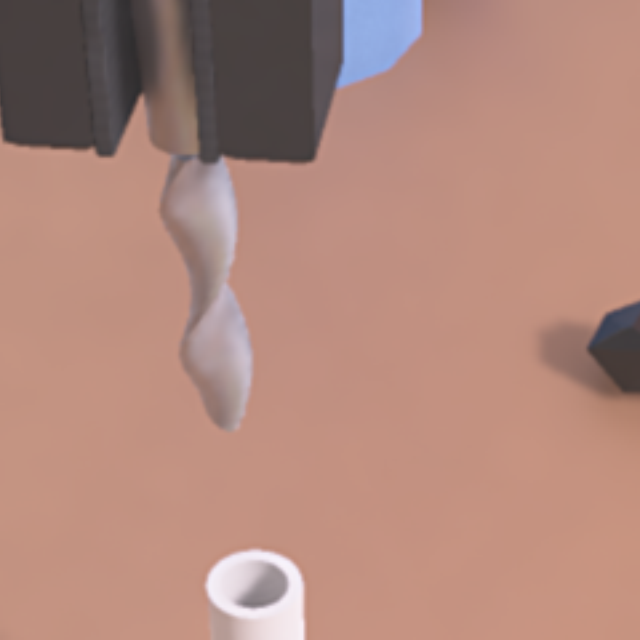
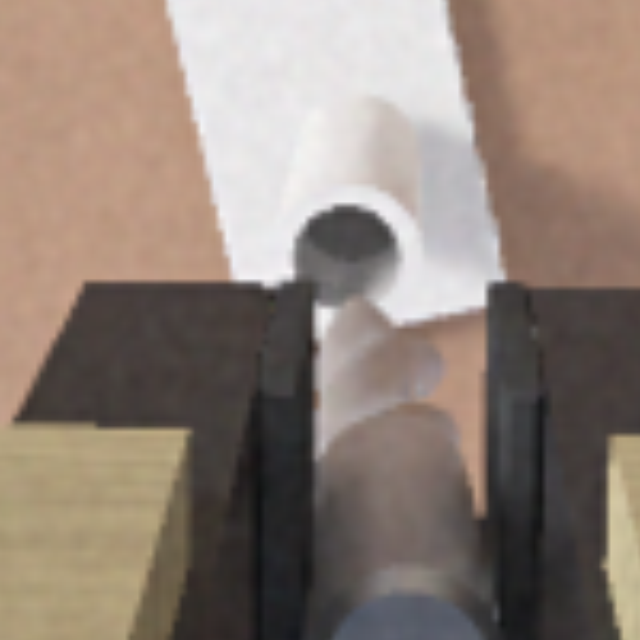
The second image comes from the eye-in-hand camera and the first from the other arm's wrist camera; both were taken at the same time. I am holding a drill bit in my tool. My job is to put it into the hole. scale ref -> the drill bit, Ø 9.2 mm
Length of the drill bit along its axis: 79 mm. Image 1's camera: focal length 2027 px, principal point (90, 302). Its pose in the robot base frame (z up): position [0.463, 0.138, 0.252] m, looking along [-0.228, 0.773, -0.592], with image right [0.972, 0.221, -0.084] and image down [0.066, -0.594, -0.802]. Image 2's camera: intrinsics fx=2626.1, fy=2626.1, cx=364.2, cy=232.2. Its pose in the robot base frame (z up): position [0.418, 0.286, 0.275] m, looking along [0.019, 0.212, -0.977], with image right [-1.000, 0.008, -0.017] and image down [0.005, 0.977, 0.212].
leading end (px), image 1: (221, 408)
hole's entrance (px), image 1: (254, 584)
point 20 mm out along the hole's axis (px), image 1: (248, 474)
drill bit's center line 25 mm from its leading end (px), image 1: (203, 259)
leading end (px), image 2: (379, 351)
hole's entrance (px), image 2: (346, 258)
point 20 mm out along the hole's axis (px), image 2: (340, 314)
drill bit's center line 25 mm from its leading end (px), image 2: (385, 421)
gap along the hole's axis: 30.9 mm
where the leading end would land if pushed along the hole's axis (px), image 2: (383, 259)
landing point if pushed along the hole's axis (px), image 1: (231, 581)

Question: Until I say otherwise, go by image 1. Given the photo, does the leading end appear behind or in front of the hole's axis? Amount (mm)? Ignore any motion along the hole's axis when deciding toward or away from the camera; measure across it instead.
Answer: 0.7 mm behind

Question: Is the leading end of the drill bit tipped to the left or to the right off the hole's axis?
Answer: right

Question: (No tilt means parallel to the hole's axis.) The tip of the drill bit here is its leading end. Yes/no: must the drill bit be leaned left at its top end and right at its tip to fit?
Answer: no

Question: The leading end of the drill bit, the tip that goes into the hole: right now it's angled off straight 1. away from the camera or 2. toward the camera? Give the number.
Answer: 1
